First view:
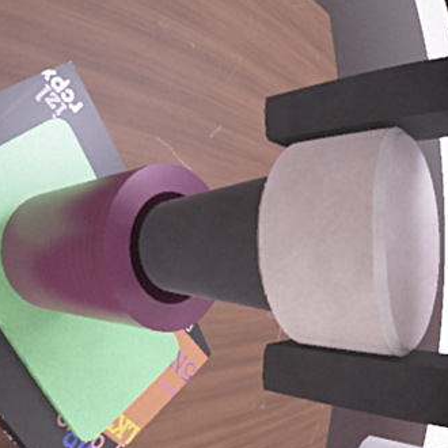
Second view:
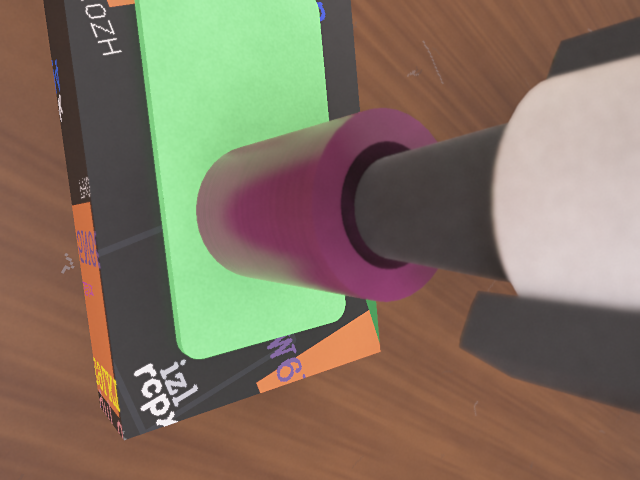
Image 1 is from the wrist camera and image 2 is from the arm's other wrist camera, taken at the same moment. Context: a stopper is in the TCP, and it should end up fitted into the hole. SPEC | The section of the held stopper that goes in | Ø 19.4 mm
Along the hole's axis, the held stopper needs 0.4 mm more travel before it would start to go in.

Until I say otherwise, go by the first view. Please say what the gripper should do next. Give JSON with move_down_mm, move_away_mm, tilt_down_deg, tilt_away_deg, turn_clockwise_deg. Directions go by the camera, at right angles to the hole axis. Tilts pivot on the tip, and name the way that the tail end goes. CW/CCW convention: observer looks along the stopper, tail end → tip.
{"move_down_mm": 0.3, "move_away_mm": 0.4, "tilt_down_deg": 0, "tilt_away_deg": 0, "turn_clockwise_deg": 0}

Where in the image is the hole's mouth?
x=173, y=247

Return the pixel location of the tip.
x=174, y=246

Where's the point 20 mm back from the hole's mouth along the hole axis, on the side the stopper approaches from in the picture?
x=266, y=246

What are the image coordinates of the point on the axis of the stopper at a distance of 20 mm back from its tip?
x=267, y=243

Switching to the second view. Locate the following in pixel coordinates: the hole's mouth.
x=391, y=205

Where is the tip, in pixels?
x=394, y=207

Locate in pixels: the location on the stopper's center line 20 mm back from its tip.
x=505, y=203

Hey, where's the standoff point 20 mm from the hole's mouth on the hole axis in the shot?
x=501, y=200

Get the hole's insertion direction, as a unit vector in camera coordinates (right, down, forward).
[-0.57, -0.02, 0.82]

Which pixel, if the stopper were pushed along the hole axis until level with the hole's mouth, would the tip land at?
x=392, y=208

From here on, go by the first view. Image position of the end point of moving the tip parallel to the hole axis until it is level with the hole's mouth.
x=172, y=246
